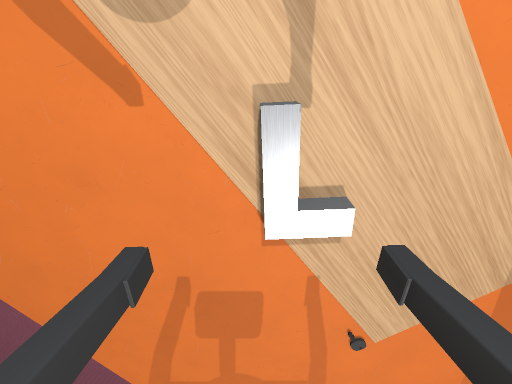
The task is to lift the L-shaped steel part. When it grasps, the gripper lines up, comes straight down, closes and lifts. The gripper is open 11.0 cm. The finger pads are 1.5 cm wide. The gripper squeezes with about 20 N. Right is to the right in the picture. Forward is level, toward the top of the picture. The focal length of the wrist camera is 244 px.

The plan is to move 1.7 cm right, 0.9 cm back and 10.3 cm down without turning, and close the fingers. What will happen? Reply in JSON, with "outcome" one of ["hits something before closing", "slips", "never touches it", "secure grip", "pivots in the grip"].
{"outcome": "secure grip"}

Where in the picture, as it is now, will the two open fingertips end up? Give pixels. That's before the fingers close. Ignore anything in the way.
(217, 187) and (341, 187)

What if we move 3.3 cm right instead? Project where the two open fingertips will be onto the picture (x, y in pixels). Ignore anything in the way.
(219, 258) and (445, 257)

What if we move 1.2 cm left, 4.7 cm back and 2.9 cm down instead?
(162, 285) and (326, 284)

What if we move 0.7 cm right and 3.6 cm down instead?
(185, 219) and (362, 218)

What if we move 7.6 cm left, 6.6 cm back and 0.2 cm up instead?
(40, 351) and (227, 350)

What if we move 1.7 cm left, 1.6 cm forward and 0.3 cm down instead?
(111, 226) and (346, 225)

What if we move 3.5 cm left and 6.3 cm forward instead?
(26, 125) and (321, 124)
